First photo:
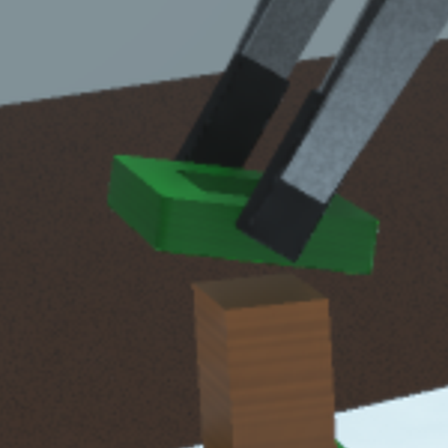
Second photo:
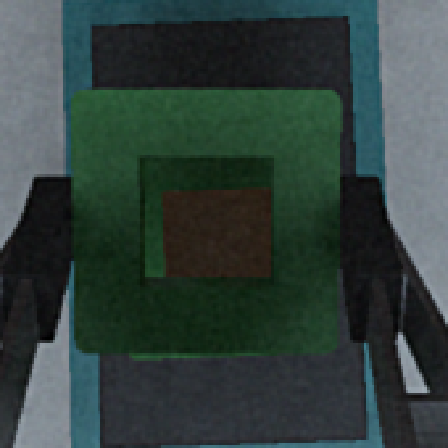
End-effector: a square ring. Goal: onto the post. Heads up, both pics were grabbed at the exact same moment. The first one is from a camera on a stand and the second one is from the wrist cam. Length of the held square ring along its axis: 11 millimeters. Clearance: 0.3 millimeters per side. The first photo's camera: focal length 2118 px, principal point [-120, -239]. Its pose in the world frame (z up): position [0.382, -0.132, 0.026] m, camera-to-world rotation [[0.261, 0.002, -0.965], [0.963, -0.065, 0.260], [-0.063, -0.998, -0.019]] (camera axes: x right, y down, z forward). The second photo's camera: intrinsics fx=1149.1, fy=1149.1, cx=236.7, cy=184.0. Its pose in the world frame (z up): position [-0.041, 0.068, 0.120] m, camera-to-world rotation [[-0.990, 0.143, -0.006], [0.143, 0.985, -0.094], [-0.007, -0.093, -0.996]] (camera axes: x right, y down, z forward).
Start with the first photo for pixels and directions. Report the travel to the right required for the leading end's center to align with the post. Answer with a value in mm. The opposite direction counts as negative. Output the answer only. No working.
4.7

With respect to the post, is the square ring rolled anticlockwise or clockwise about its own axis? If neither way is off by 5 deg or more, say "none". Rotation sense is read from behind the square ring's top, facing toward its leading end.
none

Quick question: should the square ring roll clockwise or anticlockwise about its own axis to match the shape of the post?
Anticlockwise

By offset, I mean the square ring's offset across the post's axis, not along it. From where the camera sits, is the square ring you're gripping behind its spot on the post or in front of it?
In front

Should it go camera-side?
No.

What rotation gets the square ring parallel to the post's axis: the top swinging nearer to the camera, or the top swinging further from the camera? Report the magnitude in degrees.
4 deg nearer

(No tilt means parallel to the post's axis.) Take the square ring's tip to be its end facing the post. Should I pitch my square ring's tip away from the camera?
Yes.

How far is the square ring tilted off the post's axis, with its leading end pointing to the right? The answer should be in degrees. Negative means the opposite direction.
-11

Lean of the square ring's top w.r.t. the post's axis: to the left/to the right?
Right
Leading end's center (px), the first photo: [233, 238]
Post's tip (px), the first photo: [259, 290]
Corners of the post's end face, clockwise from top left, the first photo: [192, 282], [291, 272], [328, 299], [225, 310]
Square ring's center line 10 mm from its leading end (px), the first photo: [239, 191]
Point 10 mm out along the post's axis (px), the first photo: [256, 244]
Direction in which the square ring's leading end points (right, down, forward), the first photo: [-0.14, 0.99, -0.01]
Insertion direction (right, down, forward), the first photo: [0.06, 1.00, 0.02]
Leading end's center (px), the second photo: [207, 214]
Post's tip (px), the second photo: [222, 248]
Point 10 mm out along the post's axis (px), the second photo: [221, 245]
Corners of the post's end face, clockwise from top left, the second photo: [162, 191], [278, 187], [283, 304], [165, 308]
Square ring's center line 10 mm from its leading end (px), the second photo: [206, 222]
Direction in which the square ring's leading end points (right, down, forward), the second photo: [0.00, -0.11, 0.99]
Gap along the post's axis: 12.5 mm
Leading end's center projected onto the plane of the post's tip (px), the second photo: [209, 219]
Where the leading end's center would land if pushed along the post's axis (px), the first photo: [237, 296]

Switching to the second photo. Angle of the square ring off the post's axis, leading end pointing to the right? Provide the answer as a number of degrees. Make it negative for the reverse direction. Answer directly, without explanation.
0
